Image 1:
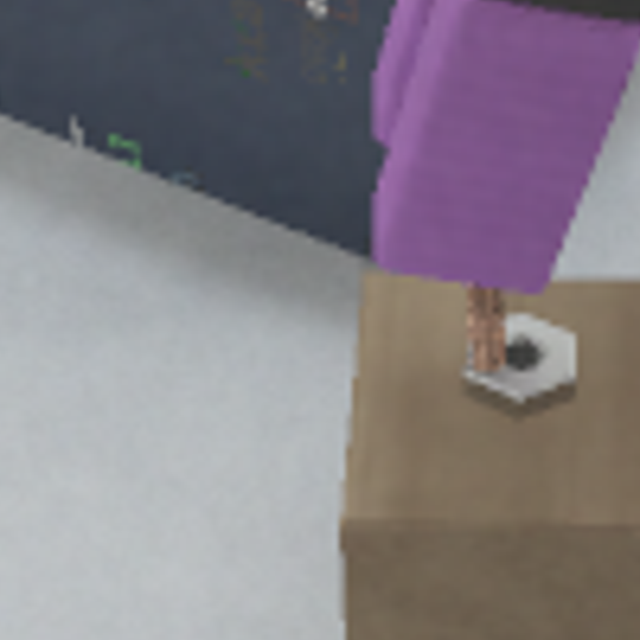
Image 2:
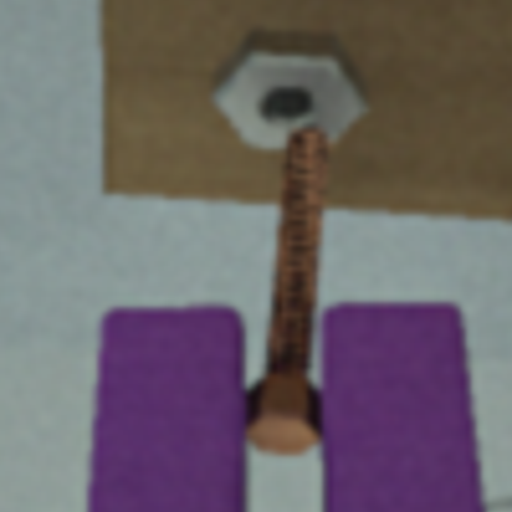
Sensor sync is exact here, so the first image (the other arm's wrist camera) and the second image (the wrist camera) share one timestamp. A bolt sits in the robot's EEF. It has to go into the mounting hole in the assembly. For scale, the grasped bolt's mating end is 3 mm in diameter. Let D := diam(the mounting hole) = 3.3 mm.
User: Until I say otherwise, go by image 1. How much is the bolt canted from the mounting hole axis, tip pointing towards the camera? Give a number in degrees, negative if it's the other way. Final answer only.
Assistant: +1

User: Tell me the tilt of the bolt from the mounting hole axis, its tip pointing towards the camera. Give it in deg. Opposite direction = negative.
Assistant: +1

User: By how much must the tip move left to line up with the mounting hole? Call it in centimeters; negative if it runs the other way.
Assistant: -0.3

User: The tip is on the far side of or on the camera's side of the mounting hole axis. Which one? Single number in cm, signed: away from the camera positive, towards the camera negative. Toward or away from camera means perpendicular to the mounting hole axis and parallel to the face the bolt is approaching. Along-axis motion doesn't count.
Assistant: -0.1

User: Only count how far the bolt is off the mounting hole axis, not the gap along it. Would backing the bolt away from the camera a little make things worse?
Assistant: No
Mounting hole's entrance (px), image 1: (520, 351)
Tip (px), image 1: (487, 361)
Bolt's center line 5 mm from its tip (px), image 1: (485, 315)
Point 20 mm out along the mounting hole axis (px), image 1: (526, 163)
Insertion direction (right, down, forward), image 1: [0.00, 0.73, 0.68]
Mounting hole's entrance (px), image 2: (289, 107)
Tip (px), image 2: (308, 138)
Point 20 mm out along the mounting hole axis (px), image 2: (274, 349)
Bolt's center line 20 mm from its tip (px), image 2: (285, 388)
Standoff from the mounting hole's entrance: 0.0 cm
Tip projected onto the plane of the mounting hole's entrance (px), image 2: (308, 136)
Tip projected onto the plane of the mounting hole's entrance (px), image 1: (487, 363)

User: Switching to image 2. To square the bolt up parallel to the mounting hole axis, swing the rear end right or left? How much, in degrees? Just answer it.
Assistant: Right, 1°
